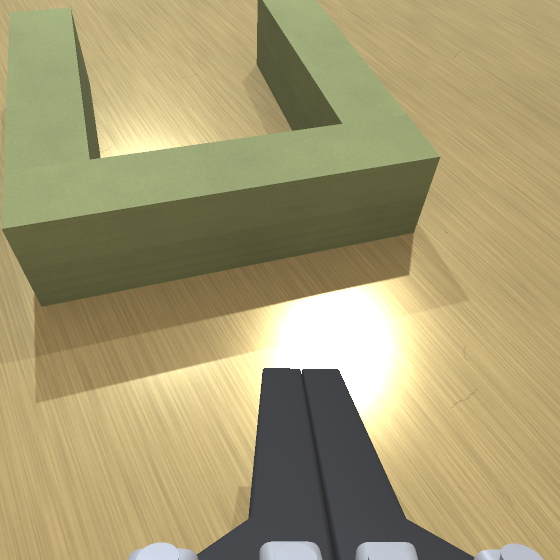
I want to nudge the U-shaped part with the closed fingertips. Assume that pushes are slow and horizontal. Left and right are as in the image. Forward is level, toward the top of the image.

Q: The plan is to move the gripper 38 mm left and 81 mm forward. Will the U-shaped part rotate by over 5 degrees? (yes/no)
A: yes

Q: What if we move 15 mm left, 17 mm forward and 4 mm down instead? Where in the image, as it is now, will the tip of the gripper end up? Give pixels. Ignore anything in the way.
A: [236, 338]

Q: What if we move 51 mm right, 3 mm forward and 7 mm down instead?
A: [505, 397]
